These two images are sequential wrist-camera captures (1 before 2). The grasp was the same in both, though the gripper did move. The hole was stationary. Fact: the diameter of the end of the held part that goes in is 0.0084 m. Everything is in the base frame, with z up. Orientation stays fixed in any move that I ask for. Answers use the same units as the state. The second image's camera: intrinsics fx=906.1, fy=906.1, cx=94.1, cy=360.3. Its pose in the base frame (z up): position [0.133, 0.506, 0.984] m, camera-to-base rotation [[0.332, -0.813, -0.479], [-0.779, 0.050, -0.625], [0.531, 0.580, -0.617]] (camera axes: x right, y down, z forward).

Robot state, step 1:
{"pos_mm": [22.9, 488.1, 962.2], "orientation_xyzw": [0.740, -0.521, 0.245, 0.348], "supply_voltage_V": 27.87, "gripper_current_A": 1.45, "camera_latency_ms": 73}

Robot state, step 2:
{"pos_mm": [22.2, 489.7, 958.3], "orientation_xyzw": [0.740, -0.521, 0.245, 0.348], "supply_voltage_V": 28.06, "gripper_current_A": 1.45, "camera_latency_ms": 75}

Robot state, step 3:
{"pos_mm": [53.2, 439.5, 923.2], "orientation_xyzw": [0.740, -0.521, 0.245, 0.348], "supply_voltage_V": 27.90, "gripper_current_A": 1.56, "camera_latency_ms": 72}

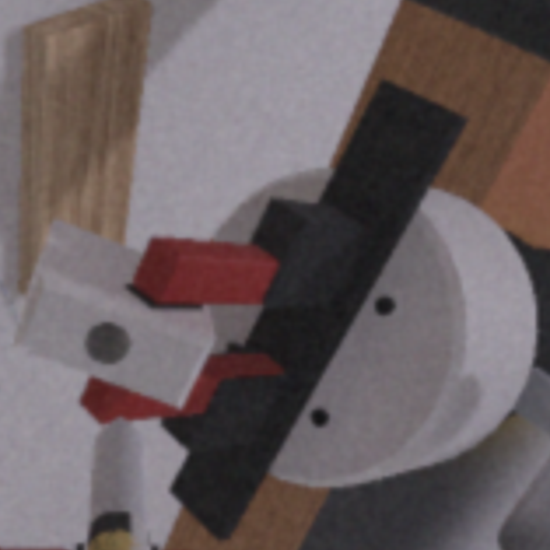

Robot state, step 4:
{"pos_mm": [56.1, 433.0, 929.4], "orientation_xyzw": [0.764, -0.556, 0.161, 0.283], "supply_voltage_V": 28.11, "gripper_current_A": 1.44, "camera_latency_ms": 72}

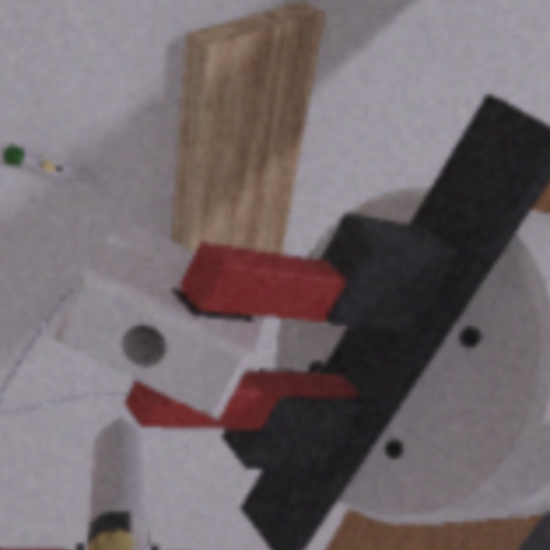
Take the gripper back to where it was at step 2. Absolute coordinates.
[22.2, 489.7, 958.3]
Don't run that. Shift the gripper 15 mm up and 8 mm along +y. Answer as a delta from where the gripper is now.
[0.0, 8.0, 15.0]
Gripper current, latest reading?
1.44 A
